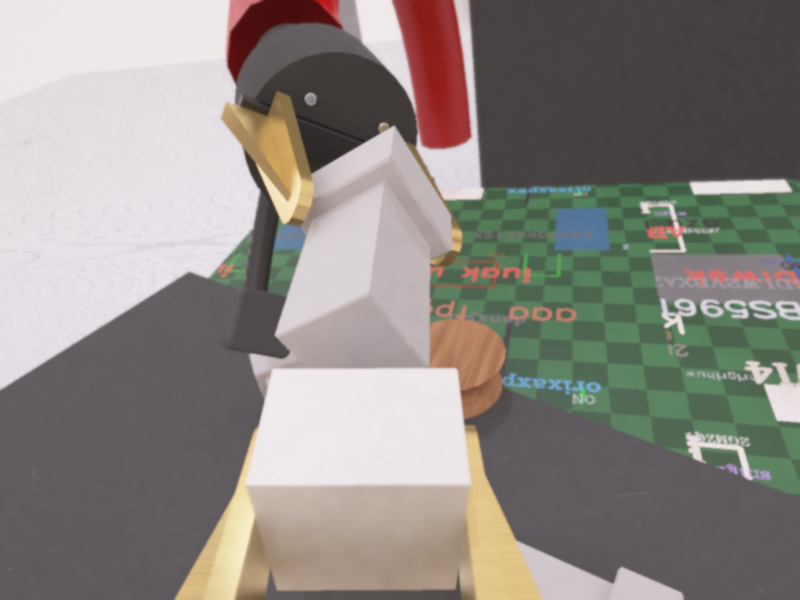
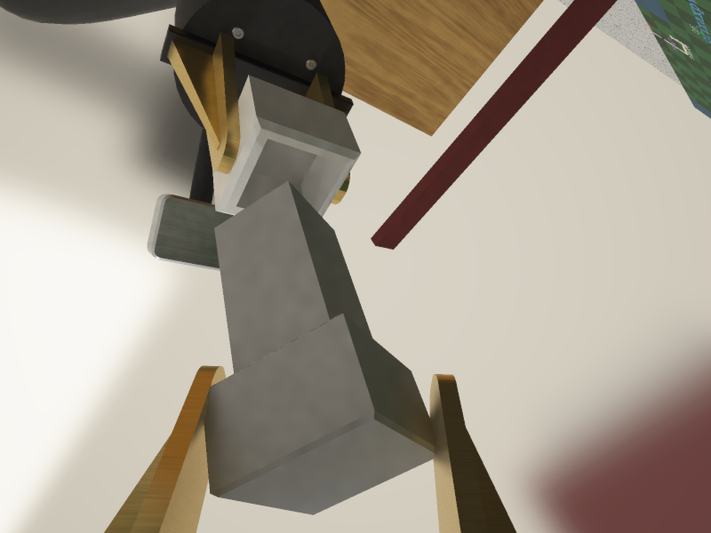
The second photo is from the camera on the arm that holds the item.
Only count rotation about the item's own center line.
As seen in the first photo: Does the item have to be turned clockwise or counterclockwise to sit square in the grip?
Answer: Counterclockwise
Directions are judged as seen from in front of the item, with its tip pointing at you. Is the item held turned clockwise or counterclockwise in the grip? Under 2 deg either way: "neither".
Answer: Clockwise
